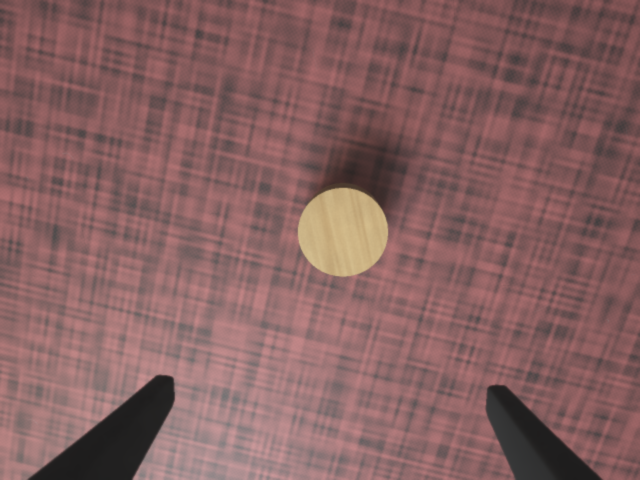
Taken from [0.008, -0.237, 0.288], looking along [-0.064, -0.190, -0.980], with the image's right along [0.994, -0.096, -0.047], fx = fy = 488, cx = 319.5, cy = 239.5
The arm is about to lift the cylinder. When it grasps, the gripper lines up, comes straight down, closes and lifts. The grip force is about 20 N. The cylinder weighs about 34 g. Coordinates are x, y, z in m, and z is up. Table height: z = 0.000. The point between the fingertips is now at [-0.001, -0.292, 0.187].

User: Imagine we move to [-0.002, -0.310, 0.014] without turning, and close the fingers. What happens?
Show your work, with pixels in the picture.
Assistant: Open fingertips: [277, 271] and [398, 273]
Their height above the table: 0.014 m
Way in: clear.
The fingers overlap it by 0.018 m from their tips.
They meet a corner or a slope.
That's too steep for friction to hold.
Answer: It slips out as the fingers close.

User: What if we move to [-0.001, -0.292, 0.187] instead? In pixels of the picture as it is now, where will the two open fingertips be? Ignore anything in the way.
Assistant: [170, 389] and [482, 399]
